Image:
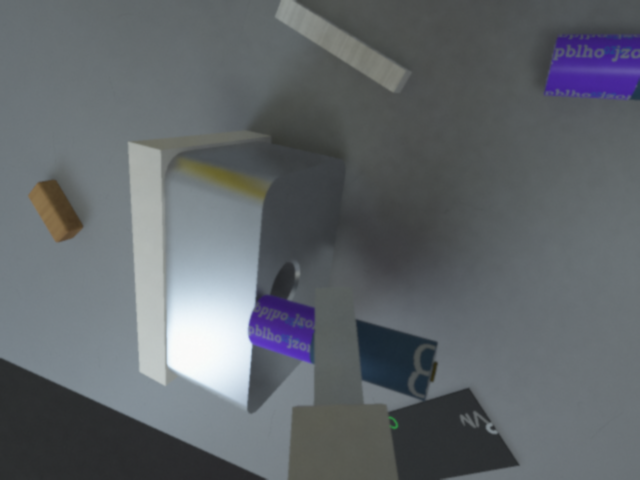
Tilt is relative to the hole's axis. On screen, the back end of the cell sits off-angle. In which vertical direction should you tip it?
Down

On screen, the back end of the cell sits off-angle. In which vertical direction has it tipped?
Up

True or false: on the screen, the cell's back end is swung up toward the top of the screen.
True

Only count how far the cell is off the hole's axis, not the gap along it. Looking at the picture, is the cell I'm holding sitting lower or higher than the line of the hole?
lower

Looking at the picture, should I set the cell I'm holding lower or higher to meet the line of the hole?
higher

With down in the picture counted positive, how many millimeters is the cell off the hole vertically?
16 mm

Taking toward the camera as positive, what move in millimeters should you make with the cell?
-15 mm

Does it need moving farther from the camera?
Yes.

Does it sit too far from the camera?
No.
